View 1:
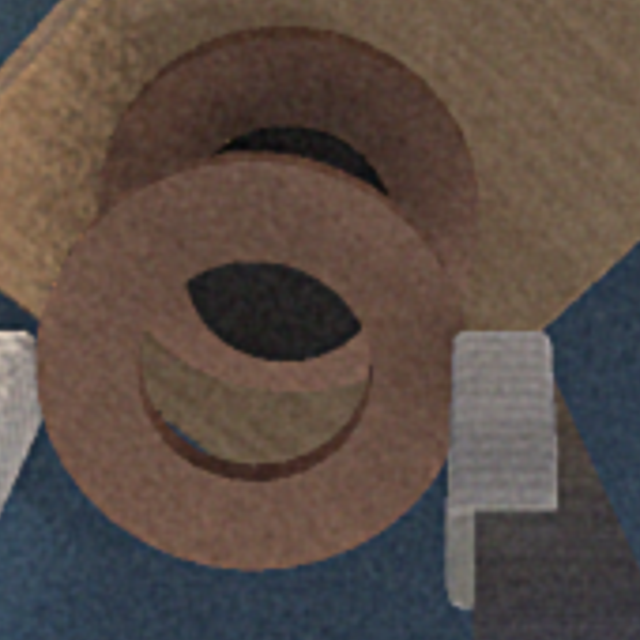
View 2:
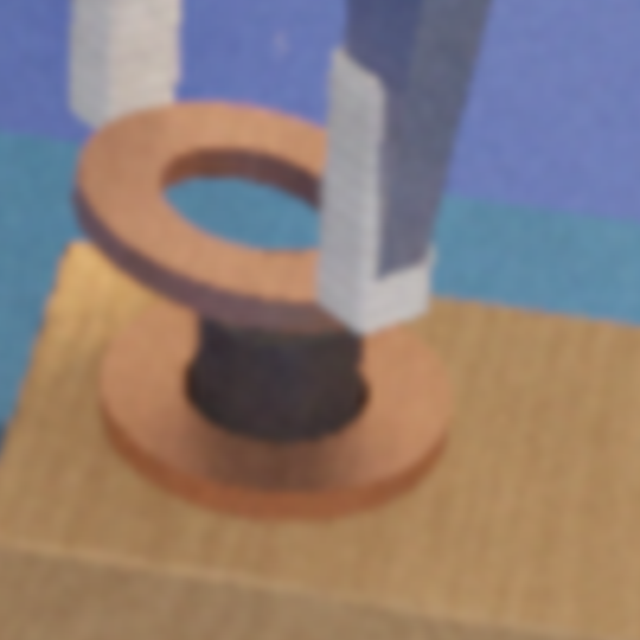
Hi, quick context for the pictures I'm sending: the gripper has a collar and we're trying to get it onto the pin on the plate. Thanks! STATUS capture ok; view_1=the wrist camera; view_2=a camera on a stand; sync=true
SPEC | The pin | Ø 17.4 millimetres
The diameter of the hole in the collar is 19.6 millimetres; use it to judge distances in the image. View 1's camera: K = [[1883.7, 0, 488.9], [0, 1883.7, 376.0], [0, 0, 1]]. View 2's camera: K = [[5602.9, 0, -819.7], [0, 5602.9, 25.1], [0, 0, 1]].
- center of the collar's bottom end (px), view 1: x=256, y=358
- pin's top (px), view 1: x=283, y=275
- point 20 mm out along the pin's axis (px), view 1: x=271, y=381
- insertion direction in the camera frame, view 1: [-0.05, -0.47, 0.88]
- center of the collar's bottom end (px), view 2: x=245, y=231
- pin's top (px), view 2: x=283, y=297
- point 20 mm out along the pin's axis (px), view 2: x=296, y=137
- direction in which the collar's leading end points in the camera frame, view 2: [-0.12, 0.84, 0.52]
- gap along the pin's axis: 8.4 mm
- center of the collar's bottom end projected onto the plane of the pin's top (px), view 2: x=239, y=297
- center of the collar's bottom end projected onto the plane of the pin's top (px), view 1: x=261, y=314
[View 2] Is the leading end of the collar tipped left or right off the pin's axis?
left
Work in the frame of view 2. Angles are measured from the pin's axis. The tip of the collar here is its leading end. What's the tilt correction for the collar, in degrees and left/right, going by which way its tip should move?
8.6° right
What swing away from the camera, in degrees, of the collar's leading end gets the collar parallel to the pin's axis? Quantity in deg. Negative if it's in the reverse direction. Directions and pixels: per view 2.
3.4
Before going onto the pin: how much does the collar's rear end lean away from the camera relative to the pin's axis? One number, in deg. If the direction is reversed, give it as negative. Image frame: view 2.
3.4
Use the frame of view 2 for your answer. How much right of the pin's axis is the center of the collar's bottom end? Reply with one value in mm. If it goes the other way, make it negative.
-4.3
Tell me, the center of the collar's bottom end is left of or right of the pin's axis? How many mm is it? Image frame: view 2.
4.3 mm left
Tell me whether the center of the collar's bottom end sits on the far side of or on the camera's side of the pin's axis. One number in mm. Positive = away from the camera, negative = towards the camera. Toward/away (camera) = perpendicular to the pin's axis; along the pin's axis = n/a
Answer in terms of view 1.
4.2
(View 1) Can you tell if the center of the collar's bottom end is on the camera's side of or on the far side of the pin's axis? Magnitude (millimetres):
4.2 mm to the far side
